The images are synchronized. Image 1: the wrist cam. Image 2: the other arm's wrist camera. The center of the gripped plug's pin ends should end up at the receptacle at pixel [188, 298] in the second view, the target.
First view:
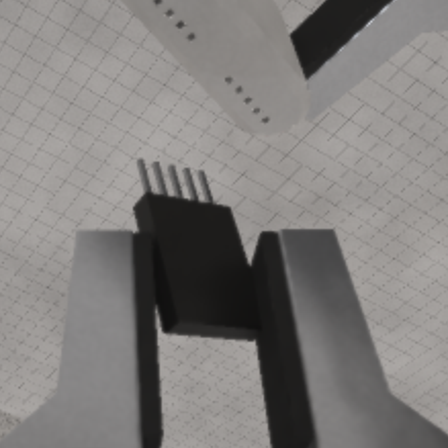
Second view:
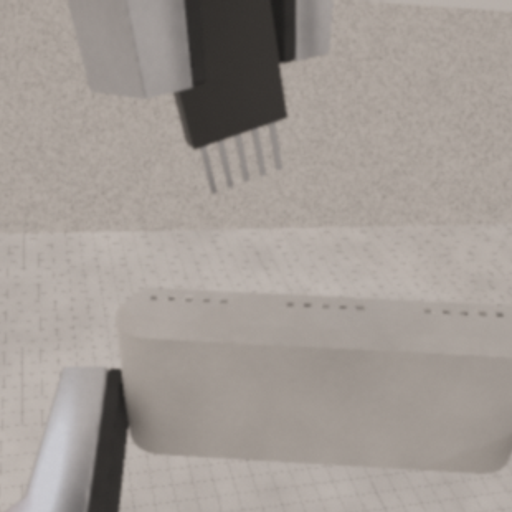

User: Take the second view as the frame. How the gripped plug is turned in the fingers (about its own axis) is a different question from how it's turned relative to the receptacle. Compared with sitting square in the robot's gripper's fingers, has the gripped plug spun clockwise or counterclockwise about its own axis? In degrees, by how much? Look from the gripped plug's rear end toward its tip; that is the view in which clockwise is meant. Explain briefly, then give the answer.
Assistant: Across its tip, its midline runs from (211, 193) to (281, 168)
Square in the fingers, that would run from (220, 197) to (271, 165)
So it's rolled about 26° clockwise
Final answer: clockwise, 26°
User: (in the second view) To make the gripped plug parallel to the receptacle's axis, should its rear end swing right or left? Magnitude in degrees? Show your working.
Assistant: Tip at (246, 180)
20 mm back along its center line: (214, 23)
If it were straight, that would be at (252, 19)
The difference has a component of 37.3 px left
At about 8.21 px/mm, that's 37.3 / 8.21 = 4.5 mm
Its rear end leans asin(4.5 / 20) = 13° that way, so its tip points right
Final answer: right, 13°
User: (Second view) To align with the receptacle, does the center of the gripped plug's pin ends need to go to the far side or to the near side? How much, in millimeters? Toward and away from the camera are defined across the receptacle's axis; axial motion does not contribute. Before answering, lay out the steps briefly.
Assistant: The second view: tip at (246, 180), receptacle at (188, 298)
The first view: tip at (170, 166), receptacle at (248, 101)
Let g be the gap along the axis, d the offset away from the second view's camera, and s the offset to the right in the second view
s ≈ 8.4 mm
In the second view it looks 16.4 mm out along the axis: 0.84 g + 0.54 d - 0.03 s = 16.4
In the first view it looks -12.4 mm across the axis (right is positive): -0.9 d - 0.44 s = -12.4
Solving: g = 13.6 mm, d = 9.7 mm
Final answer: near side, 9.7 mm
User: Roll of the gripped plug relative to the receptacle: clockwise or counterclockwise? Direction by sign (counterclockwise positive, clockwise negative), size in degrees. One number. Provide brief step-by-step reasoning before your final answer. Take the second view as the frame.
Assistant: Across its tip, its midline runs from (211, 193) to (281, 168)
Matched to the receptacle, that would run from (209, 187) to (284, 173)
So it's rolled about 24° counterclockwise
Final answer: 24
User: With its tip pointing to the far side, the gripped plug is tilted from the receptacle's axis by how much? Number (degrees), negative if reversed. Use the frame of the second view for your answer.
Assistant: -2
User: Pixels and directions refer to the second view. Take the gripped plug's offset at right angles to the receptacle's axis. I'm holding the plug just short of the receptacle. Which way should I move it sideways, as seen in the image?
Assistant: Left.
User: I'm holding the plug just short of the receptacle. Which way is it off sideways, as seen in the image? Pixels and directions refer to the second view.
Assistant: Right.
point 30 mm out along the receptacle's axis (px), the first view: (285, 243)
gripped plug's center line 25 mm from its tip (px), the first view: (214, 321)
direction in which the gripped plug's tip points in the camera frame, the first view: [-0.14, -0.83, 0.55]
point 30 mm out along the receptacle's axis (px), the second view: (180, 73)
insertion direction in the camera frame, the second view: [-0.02, 0.74, 0.67]
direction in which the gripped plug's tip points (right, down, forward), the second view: [0.21, 0.74, 0.64]
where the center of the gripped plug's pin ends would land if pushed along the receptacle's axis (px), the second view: (244, 264)
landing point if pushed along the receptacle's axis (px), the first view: (163, 108)
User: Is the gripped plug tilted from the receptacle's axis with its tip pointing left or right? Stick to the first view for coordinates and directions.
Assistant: left
